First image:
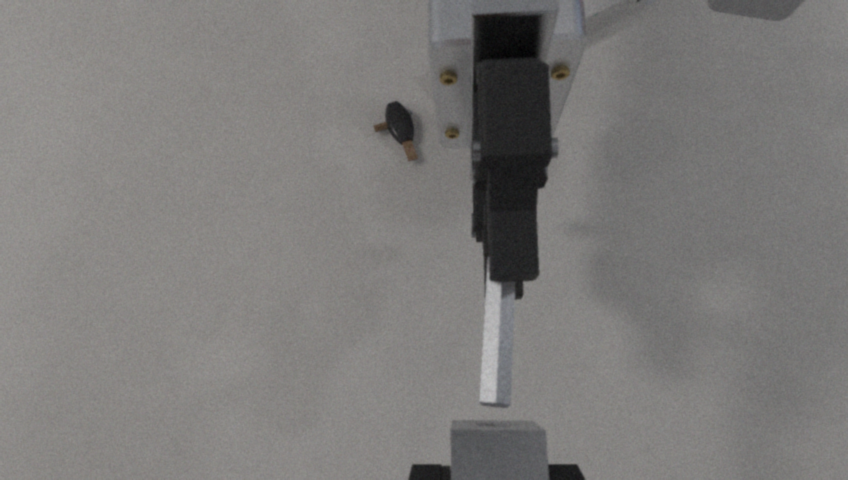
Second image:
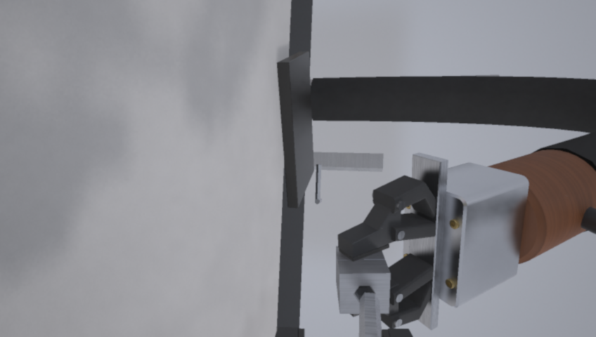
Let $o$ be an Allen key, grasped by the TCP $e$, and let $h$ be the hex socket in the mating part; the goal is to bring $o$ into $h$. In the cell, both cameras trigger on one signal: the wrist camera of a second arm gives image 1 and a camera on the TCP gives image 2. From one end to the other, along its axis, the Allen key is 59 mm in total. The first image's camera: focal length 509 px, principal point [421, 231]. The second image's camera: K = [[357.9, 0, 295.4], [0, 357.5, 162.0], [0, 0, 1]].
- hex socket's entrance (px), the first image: [494, 424]
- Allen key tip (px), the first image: [494, 406]
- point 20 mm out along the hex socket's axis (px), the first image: [491, 337]
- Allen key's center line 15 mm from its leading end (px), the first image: [497, 341]
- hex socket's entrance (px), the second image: [364, 293]
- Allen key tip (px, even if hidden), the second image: [369, 300]
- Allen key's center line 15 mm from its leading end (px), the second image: [370, 321]
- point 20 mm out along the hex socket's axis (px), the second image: [372, 326]
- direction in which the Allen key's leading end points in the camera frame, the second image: [0.18, -0.18, 0.97]
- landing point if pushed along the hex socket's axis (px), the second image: [367, 293]
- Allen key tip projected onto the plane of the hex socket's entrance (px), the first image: [495, 425]

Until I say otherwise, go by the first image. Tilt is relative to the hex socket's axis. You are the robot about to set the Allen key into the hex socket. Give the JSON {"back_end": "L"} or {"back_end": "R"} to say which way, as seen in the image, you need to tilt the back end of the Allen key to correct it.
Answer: {"back_end": "L"}

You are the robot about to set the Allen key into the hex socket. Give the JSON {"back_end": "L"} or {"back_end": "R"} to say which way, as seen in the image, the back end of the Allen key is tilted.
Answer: {"back_end": "R"}

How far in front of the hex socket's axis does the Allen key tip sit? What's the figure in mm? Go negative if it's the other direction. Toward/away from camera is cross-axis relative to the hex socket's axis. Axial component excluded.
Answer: 1.4

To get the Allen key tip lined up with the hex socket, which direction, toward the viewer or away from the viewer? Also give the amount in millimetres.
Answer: 1.4 mm away

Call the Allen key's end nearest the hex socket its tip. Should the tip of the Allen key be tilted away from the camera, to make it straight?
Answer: Yes

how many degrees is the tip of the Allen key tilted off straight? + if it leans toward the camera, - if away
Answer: +8°
